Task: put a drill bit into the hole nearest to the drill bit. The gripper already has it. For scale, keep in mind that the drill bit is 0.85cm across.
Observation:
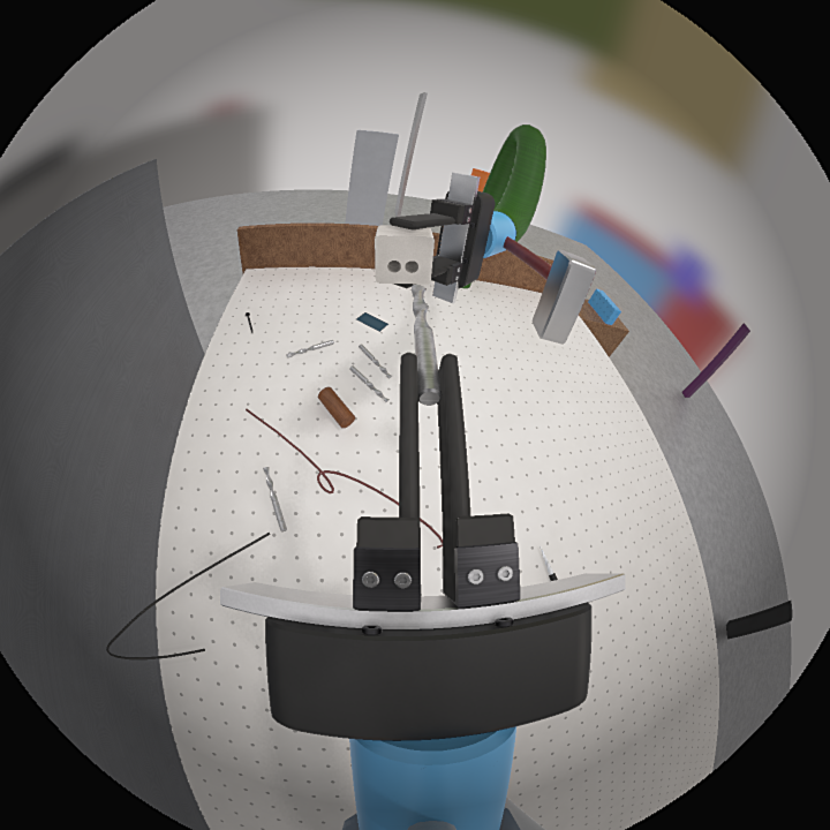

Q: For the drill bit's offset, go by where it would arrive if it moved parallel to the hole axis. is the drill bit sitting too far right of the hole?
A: yes
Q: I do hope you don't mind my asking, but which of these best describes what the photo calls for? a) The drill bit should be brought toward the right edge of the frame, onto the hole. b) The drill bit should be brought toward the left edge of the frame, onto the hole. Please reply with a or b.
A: b
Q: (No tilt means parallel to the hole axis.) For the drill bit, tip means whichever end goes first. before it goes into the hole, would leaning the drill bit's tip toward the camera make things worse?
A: no
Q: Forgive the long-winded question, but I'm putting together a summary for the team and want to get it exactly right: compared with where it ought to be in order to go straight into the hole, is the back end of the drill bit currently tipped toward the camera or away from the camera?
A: Toward
